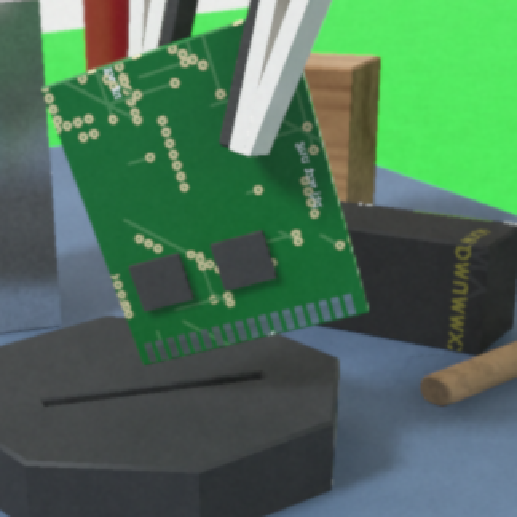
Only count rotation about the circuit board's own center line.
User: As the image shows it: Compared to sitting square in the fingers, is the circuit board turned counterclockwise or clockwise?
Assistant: counterclockwise
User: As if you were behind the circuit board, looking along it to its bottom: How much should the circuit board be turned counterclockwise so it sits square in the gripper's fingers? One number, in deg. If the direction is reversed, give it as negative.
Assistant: -33
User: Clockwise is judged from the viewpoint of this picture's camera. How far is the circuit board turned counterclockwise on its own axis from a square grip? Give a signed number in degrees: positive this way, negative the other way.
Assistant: 33
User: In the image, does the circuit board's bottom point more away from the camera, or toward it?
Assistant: away
